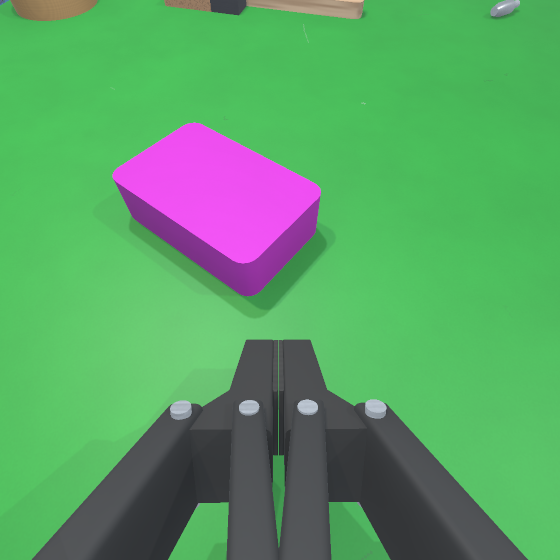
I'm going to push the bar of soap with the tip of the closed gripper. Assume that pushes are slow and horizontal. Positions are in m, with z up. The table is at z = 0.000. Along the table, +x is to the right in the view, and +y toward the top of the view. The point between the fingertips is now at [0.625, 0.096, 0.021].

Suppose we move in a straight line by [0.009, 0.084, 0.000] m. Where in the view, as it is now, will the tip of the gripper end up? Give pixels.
[298, 190]

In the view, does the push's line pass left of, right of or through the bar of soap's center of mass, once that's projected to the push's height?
Right of it

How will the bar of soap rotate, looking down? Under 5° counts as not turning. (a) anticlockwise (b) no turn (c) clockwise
a

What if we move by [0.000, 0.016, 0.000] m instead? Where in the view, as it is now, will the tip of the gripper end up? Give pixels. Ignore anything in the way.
[277, 324]

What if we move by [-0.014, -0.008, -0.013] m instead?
[237, 401]

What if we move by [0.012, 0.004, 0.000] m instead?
[313, 355]
